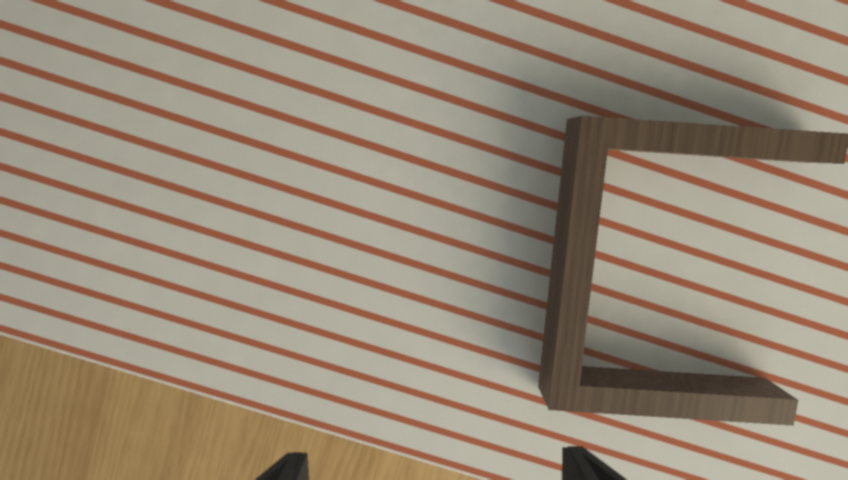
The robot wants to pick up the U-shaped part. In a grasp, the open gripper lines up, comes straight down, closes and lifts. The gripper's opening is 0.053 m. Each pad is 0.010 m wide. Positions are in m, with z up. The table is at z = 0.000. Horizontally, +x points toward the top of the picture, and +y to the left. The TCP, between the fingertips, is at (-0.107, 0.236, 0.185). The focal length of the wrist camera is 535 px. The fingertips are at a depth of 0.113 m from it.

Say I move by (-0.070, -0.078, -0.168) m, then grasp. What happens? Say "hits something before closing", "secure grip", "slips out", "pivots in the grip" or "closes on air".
hits something before closing

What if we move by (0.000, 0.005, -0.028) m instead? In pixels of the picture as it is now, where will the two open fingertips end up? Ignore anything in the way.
(312, 408) and (513, 404)

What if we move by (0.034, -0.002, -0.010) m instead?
(322, 302) and (566, 296)

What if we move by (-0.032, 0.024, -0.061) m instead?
(282, 451) and (440, 448)

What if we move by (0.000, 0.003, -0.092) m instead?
(352, 329) and (492, 325)

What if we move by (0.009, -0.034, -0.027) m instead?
(463, 379) and (669, 374)
